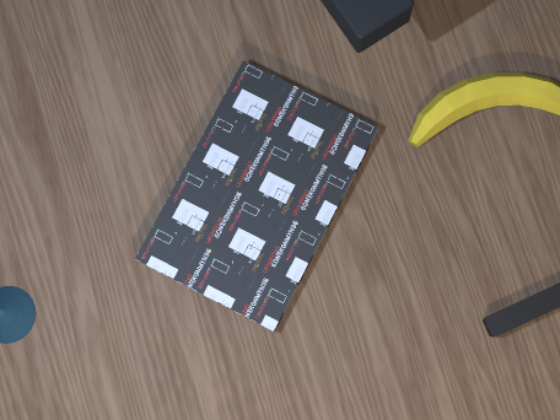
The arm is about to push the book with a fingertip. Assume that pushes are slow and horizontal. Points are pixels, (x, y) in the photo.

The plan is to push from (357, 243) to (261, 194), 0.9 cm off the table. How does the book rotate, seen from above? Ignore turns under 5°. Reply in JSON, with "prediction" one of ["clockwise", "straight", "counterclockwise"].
{"prediction": "straight"}
